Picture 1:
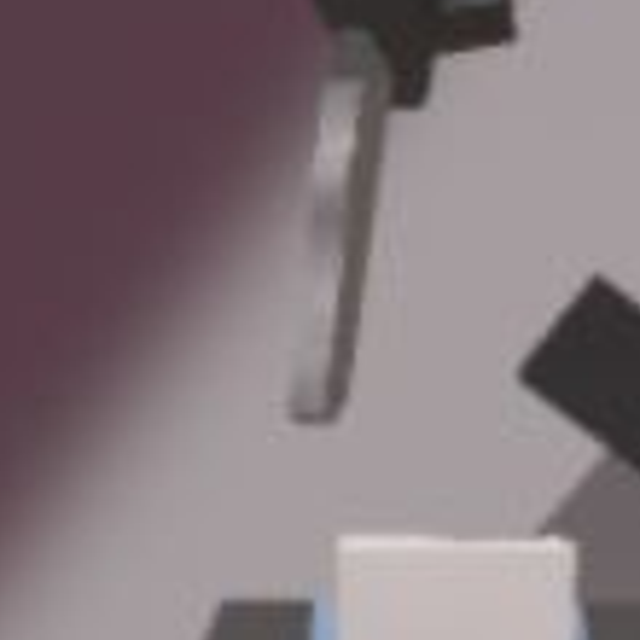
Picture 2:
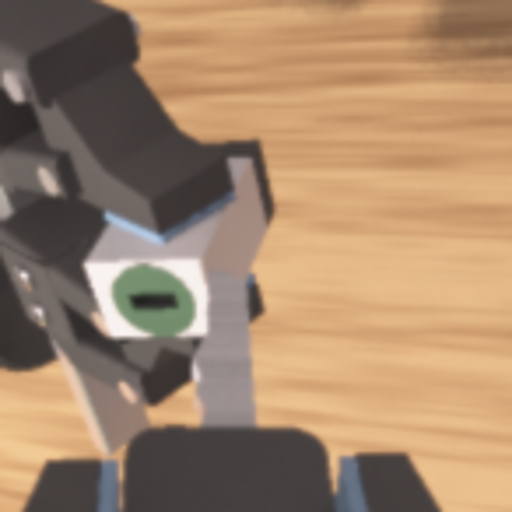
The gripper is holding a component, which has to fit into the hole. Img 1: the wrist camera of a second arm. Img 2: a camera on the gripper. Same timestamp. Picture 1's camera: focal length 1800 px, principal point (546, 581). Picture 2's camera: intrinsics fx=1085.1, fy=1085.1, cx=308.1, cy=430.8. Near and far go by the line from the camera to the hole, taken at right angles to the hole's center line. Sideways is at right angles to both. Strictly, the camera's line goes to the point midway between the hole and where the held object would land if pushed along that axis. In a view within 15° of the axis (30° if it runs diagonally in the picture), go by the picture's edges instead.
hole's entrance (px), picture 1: (450, 538)
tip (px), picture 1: (310, 419)
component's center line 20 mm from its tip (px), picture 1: (349, 155)
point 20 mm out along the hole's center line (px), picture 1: (452, 208)
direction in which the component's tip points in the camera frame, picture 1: [-0.10, 0.96, -0.25]
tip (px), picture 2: (217, 277)
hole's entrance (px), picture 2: (153, 301)
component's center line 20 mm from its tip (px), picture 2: (222, 385)
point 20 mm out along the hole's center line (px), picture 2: (107, 390)
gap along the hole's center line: 7.8 mm
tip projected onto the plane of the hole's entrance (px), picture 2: (232, 245)
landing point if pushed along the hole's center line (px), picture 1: (310, 534)
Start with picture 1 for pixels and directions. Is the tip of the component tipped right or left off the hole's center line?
left
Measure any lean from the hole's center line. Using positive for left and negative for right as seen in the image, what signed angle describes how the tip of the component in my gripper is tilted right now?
7°
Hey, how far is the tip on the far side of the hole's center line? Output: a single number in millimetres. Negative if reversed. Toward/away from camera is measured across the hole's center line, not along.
+14.3
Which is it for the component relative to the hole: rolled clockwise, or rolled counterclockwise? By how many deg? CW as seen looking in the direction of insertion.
17 degrees clockwise
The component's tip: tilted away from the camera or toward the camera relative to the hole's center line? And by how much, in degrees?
16 degrees toward
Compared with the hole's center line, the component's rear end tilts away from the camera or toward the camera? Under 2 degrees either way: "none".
away
